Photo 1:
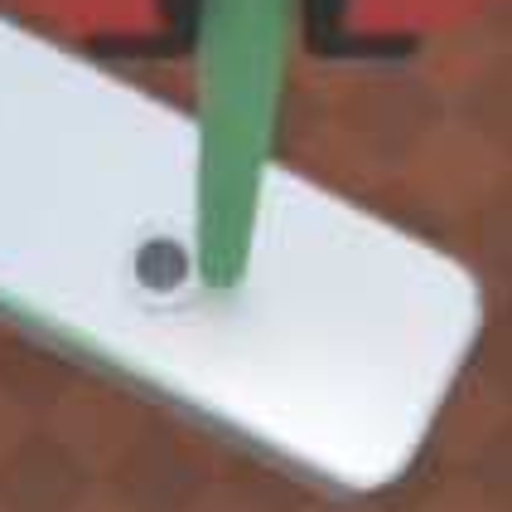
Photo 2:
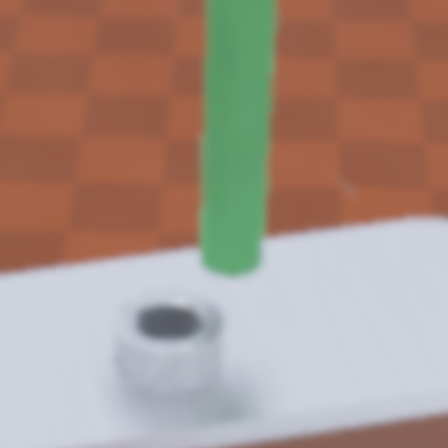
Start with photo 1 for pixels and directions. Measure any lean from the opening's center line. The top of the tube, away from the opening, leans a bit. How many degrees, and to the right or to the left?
1.8° to the right
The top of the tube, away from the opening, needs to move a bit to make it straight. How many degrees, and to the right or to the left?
1.8° to the left
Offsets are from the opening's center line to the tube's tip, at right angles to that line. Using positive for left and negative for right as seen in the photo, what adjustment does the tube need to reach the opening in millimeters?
+8.9 mm
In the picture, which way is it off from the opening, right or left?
right
